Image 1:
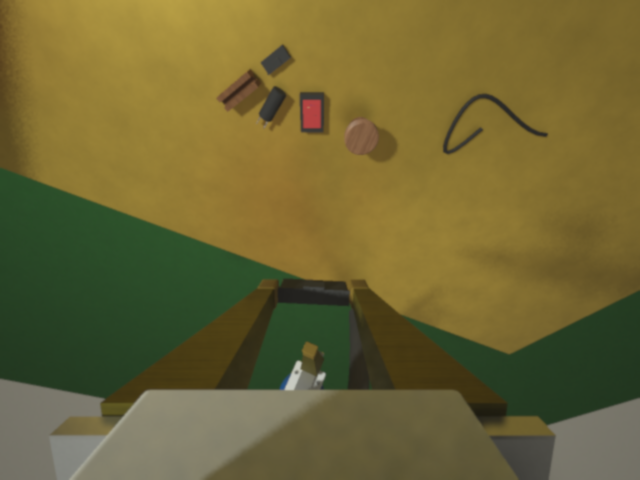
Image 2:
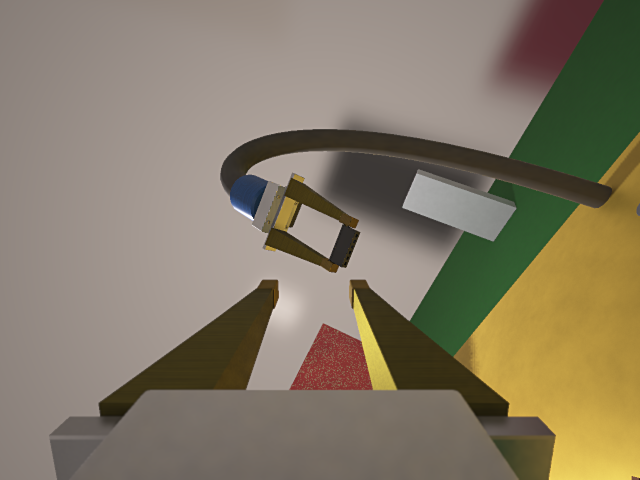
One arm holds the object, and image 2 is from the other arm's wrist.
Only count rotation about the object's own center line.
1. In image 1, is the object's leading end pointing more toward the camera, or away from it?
away

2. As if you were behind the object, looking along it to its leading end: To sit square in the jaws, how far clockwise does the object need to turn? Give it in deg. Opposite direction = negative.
-3

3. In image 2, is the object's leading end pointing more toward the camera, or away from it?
toward
